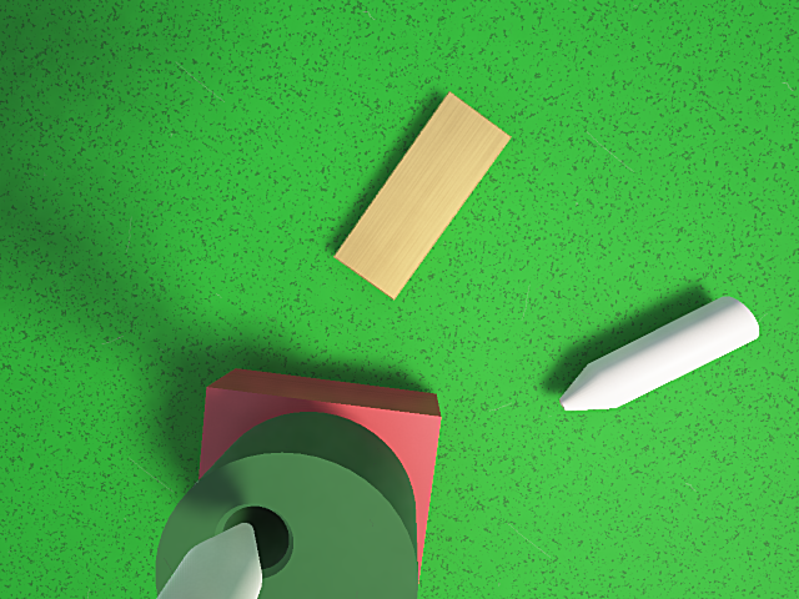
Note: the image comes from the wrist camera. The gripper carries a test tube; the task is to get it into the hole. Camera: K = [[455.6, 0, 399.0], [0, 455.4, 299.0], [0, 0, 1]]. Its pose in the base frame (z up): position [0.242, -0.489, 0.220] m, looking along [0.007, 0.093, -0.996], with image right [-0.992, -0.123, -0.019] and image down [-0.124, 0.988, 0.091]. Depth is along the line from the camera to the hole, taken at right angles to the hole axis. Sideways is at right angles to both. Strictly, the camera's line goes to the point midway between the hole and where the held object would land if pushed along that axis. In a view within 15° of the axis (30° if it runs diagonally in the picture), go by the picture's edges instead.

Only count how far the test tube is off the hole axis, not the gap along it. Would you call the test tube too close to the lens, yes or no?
Yes
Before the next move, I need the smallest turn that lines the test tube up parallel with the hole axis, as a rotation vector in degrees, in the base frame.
[1, 2, 0]
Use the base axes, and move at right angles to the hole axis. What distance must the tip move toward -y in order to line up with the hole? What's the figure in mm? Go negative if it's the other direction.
-10.5
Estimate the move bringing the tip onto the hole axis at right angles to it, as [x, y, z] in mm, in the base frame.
[-0.3, 10.5, 0.0]
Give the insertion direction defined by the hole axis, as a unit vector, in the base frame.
[0.00, 0.00, -1.00]
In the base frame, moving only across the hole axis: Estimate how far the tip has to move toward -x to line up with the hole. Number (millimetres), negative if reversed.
0.3
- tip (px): (244, 531)
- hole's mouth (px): (253, 541)
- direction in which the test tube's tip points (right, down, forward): [-0.01, -0.12, 0.99]
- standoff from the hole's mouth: 10.5 mm
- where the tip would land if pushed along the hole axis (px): (255, 512)
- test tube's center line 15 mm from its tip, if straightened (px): (225, 562)
